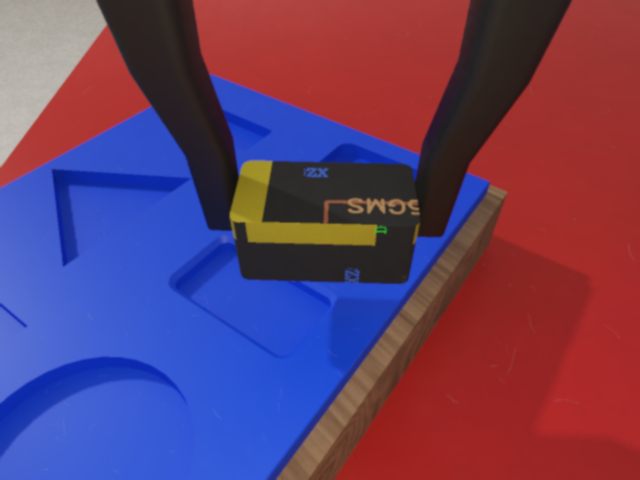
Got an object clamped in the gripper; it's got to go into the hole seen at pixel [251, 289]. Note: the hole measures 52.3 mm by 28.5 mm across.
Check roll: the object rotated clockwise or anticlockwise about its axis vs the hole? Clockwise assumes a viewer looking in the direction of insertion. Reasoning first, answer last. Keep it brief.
Across its lower end, its midline runs from (245, 247) to (406, 251)
Matched to the hole, that would run from (263, 217) to (395, 285)
So it's rolled about 33° anticlockwise
=> Anticlockwise
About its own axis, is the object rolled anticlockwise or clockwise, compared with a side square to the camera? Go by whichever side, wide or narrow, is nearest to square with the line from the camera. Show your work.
Across its lower end, its midline runs from (245, 247) to (406, 251)
Square to the camera, that would run from (245, 248) to (405, 249)
So it's rolled about 2° clockwise
=> Clockwise
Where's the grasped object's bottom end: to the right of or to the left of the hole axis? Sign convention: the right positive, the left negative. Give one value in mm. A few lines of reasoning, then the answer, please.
Lower end at (325, 249), hole at (251, 289)
Gap along the axis ≈ 23.0 mm
Pushed straight in, it lands at (324, 294)
Its miss has a component of 72.6 px to the right
Scale that way ≈ 2.85 px/mm
Offset = 72.6 / 2.85 = 25.5 mm
=> 25.5
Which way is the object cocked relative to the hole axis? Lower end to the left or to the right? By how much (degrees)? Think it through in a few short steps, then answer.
Lower end at (325, 249)
20 mm back along its center line: (325, 201)
If it were straight, that would be at (326, 201)
The difference has a component of 0.6 px to the left
At about 3.46 px/mm, that's 0.6 / 3.46 = 0.2 mm
Its rear end leans asin(0.2 / 20) = 1° that way, so its lower end points to the right
=> 1° right
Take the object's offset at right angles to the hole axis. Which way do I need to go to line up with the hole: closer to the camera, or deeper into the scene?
Deeper into the scene.
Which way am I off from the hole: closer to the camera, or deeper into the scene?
Closer to the camera.
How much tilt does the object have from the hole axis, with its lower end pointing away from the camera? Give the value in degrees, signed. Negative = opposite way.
0
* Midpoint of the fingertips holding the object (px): (325, 219)
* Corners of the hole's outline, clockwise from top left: (169, 281), (225, 236), (335, 298), (284, 356)
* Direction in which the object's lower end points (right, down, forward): [0.00, 0.70, 0.72]
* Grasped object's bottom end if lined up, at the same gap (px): (244, 244)
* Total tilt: 1°
